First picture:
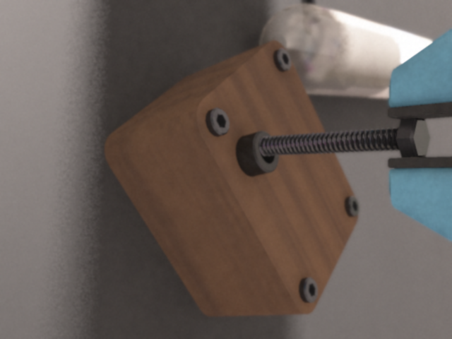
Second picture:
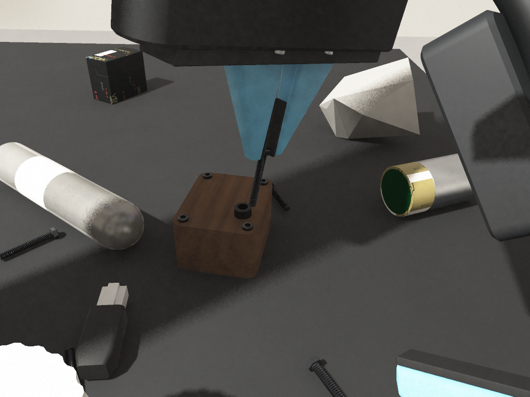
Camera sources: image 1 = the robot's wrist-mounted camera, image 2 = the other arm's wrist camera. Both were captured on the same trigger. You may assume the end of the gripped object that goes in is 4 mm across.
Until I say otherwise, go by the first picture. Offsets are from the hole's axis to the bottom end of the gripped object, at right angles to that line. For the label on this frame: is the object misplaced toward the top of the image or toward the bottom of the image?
Top

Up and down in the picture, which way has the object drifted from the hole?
Up

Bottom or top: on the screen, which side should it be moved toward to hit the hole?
bottom

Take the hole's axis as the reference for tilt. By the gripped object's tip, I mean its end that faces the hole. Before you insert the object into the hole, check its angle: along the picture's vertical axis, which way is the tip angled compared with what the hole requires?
Up

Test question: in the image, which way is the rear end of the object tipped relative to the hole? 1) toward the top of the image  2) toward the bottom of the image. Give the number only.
2

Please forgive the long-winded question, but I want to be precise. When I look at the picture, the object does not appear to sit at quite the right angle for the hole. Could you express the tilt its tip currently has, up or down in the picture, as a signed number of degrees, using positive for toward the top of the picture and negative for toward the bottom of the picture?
+9°

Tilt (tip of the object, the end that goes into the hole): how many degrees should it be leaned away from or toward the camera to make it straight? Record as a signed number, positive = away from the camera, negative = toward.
-6°

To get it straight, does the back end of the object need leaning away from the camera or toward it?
Away from the camera

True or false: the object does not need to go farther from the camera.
False
